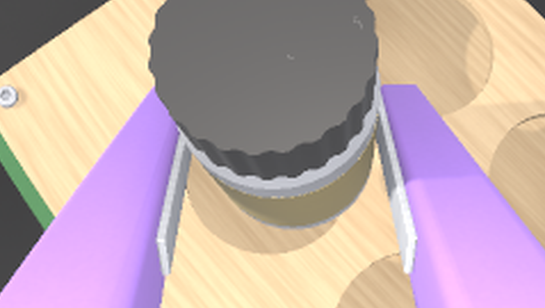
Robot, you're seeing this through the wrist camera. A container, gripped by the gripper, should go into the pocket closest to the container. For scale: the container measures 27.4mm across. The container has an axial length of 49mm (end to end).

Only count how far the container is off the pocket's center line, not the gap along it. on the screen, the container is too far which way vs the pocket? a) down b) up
a
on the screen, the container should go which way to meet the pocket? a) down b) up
b
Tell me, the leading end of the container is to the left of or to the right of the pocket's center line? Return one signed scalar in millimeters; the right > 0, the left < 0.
+4.7
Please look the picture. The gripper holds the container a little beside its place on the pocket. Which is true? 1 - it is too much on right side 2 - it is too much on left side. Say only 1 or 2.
1
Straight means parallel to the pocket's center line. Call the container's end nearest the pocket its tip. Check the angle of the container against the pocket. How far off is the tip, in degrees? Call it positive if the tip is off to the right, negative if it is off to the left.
+7°
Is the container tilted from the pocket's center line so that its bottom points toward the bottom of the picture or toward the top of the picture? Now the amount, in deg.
1 degree up
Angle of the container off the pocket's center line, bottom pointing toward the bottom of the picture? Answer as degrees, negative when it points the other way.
-1
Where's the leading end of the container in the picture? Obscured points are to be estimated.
[295, 155]
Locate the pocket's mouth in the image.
[268, 172]
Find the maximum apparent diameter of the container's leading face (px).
132
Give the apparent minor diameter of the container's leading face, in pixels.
125
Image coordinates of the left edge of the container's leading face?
[229, 154]
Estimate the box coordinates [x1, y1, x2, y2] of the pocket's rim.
[184, 94, 351, 254]
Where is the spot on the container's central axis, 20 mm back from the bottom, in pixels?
[284, 121]
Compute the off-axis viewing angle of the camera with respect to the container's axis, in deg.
15
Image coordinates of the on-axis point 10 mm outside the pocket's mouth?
[268, 158]
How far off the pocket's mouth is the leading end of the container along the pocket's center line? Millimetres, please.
Hard to tell when looking along the axis: roughly 4 to 19 mm. A look from the side would settle it.
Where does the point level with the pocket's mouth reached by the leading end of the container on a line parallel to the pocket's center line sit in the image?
[291, 177]
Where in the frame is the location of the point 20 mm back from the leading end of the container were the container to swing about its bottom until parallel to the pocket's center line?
[300, 119]
